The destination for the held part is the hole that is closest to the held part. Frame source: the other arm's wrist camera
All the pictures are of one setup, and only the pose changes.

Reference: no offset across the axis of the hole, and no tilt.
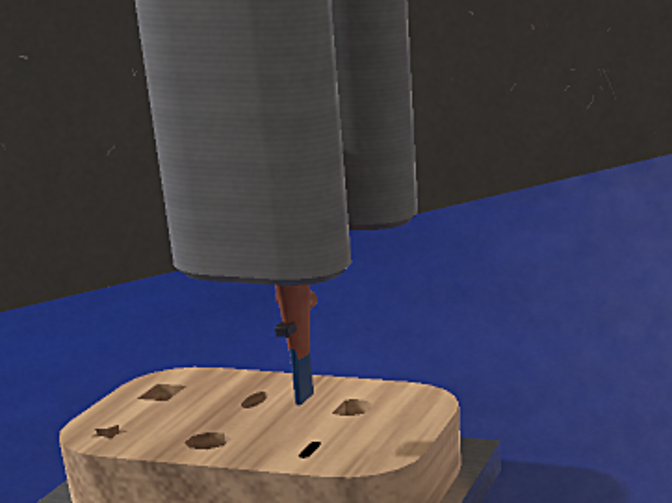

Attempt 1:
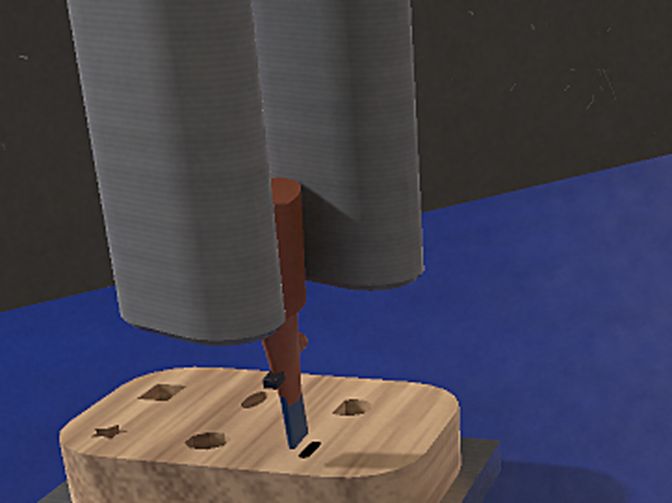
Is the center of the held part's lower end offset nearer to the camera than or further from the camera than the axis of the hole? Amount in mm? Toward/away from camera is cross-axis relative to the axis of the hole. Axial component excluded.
3 mm nearer
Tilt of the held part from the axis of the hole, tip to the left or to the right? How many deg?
3° right
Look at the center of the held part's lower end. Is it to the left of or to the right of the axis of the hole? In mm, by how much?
1 mm left
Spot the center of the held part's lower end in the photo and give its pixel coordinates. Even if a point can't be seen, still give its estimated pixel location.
(298, 440)
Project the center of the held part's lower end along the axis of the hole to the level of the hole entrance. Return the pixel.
(300, 459)

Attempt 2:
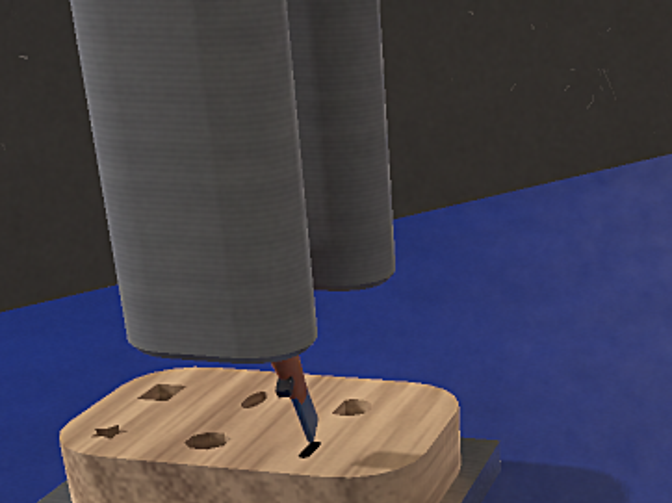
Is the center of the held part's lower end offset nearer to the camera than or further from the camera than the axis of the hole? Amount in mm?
3 mm nearer
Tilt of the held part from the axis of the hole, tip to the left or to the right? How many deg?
12° right
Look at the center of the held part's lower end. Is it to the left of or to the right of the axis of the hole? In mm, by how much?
1 mm right
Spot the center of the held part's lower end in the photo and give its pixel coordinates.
(313, 430)
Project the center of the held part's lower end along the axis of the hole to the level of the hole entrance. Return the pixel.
(315, 458)

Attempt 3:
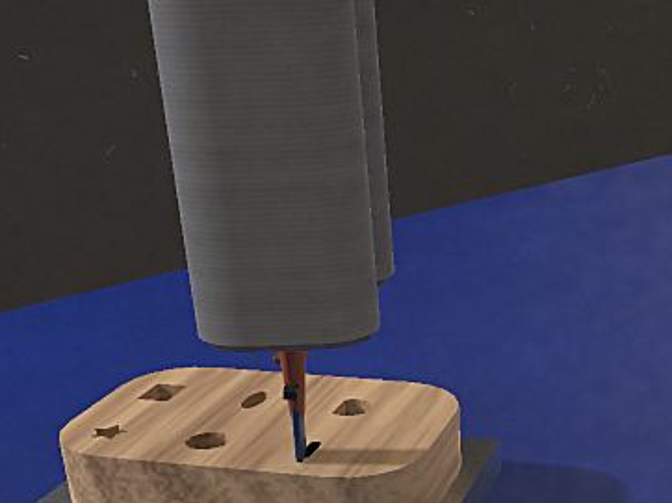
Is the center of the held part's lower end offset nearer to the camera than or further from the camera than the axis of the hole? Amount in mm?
2 mm nearer
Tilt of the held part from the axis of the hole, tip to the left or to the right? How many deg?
1° left
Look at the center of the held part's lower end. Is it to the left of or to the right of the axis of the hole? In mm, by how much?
1 mm left
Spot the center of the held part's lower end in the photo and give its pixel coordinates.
(301, 454)
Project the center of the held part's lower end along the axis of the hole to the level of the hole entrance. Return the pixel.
(301, 456)

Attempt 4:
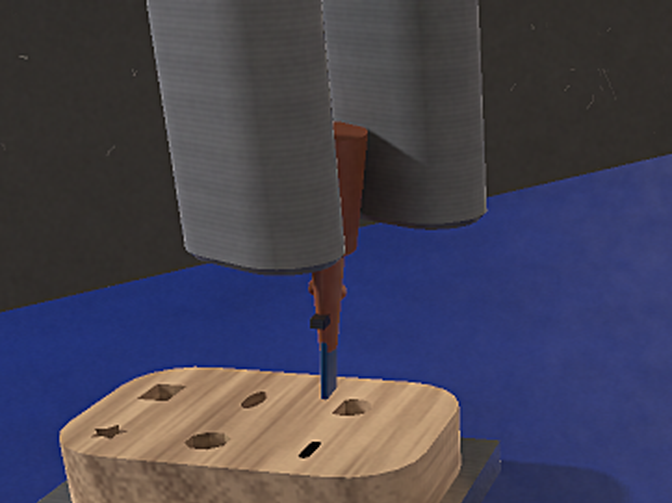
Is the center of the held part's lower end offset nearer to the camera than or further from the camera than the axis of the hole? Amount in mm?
4 mm nearer
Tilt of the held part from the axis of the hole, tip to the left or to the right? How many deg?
4° left
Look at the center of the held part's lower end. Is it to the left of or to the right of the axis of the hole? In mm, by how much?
3 mm right
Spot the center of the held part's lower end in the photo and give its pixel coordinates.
(328, 393)
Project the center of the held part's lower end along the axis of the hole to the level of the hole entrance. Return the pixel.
(334, 458)

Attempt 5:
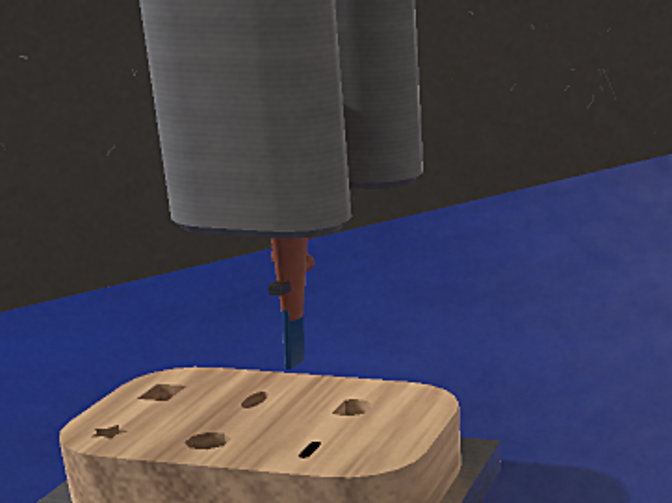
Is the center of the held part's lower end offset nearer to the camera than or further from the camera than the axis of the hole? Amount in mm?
1 mm nearer
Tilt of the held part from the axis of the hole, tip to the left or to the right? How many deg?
4° left
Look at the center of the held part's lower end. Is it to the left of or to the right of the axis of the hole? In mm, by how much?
1 mm left
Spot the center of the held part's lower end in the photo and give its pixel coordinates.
(294, 363)
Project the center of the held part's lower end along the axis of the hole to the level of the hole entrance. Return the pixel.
(304, 454)

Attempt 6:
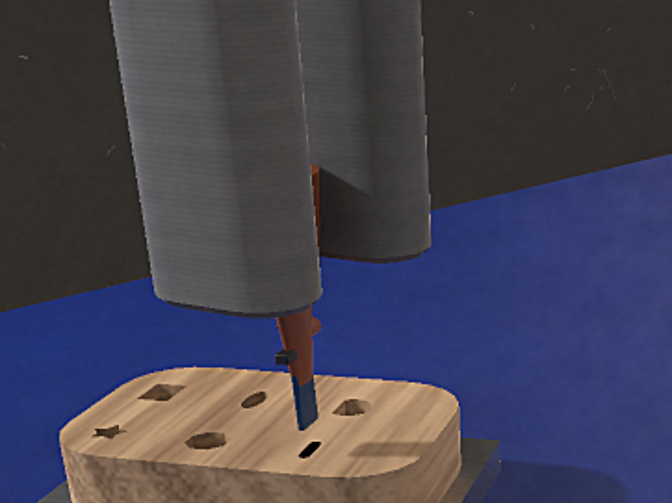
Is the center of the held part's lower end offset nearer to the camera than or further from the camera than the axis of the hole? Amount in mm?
0 mm
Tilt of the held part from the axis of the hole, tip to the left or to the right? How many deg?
1° right
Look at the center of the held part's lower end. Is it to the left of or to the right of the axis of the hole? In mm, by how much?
0 mm
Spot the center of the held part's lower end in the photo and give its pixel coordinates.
(308, 424)
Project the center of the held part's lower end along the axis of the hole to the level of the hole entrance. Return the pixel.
(311, 449)

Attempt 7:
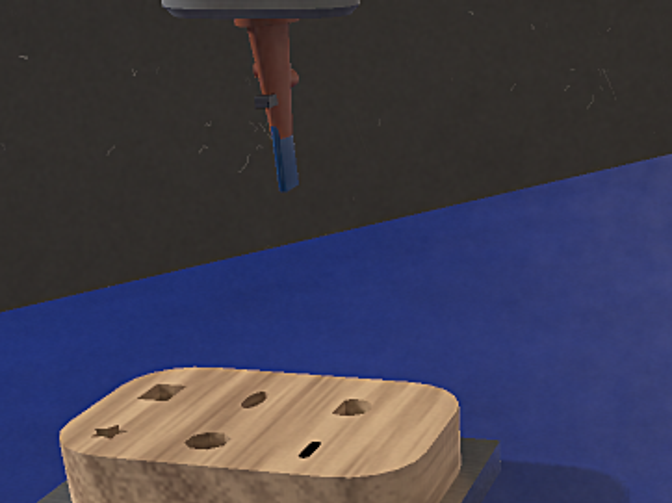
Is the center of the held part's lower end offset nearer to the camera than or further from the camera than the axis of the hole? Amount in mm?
2 mm further
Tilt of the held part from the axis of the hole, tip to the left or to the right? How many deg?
2° right
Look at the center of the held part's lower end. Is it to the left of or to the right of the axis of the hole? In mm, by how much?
1 mm right
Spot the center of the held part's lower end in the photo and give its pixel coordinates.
(289, 188)
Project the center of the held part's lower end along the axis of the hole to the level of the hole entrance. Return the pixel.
(314, 445)
